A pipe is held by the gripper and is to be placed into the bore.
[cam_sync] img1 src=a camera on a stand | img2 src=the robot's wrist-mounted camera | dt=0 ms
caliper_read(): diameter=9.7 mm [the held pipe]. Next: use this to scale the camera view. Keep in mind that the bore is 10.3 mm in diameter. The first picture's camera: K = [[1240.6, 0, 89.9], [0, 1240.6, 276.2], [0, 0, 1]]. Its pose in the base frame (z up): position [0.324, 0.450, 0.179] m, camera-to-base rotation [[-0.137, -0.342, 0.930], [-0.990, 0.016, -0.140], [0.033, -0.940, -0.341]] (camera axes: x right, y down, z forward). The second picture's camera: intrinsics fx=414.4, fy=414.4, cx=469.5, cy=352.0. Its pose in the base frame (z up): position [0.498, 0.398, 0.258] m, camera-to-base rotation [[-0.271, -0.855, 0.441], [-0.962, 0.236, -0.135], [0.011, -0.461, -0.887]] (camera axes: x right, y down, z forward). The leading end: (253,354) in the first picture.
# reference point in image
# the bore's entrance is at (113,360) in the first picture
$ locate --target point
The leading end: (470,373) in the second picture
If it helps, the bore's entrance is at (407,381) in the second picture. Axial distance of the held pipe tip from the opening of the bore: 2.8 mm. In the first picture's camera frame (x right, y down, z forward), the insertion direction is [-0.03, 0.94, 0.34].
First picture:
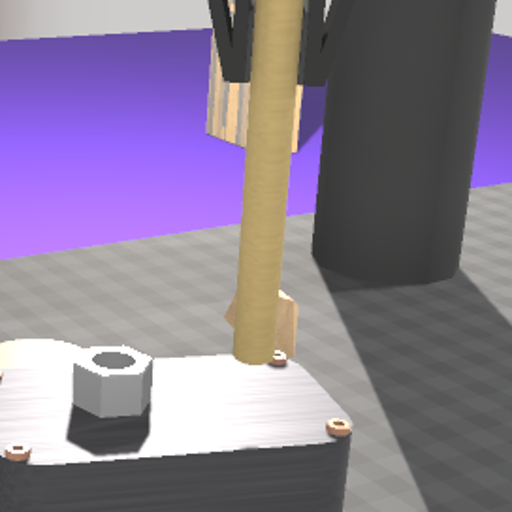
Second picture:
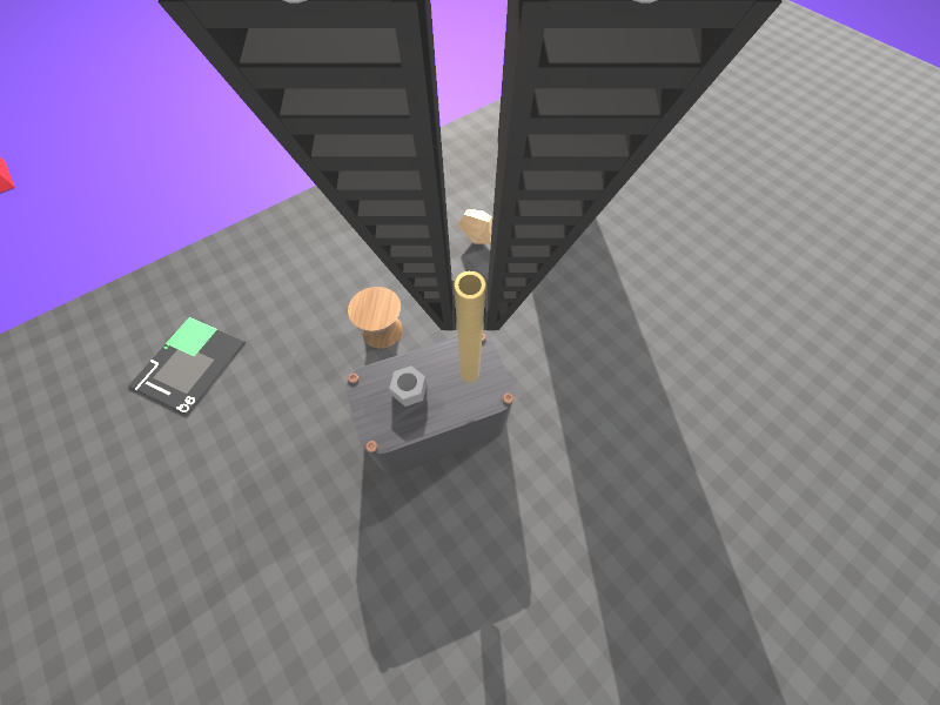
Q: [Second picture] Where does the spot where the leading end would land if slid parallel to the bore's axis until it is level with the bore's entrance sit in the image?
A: (469,375)
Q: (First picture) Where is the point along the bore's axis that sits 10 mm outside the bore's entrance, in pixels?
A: (115,320)
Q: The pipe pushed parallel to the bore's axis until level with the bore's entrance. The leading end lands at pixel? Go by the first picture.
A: (252,365)
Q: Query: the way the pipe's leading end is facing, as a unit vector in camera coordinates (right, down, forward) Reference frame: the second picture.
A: [0.00, 0.33, 0.94]
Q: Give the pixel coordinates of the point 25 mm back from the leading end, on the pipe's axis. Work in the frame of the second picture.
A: (470,357)
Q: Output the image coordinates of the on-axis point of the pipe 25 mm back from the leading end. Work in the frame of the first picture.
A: (260,259)
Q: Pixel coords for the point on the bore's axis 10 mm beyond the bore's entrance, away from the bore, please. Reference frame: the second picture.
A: (404,373)
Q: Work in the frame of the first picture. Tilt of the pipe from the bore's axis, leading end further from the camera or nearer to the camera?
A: Further
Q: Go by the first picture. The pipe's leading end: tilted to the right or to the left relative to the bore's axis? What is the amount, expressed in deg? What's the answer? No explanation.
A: 1° right
